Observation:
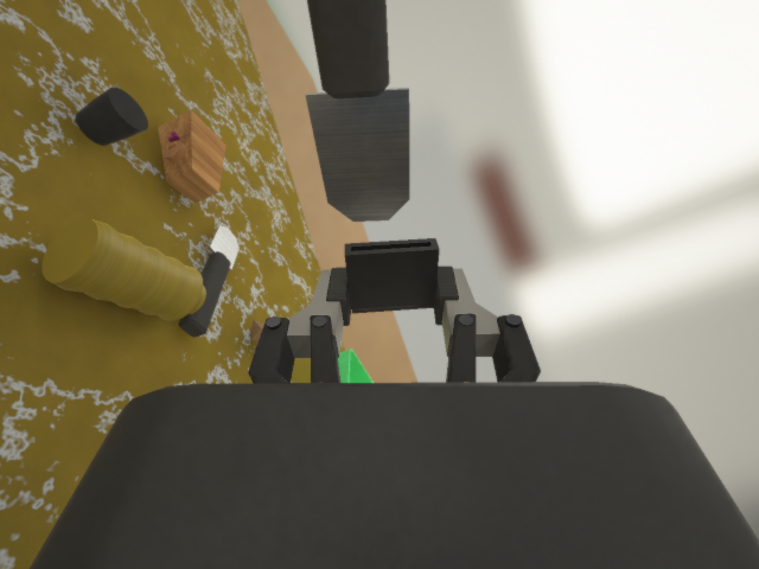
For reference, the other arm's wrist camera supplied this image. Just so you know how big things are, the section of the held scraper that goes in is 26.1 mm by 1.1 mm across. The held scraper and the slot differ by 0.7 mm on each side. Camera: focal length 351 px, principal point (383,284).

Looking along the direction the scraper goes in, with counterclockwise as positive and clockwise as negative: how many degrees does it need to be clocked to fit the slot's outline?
5.1°

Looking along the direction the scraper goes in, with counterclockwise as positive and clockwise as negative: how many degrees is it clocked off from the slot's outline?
-5.1°

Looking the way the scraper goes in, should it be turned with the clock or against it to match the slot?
Against it

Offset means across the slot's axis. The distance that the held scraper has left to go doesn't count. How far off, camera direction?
3 mm too far from the camera.

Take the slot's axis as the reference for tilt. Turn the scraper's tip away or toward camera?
toward

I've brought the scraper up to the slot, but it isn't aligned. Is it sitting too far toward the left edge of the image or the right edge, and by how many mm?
The left edge, 7 mm

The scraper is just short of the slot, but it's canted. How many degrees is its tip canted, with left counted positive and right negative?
-2.0°
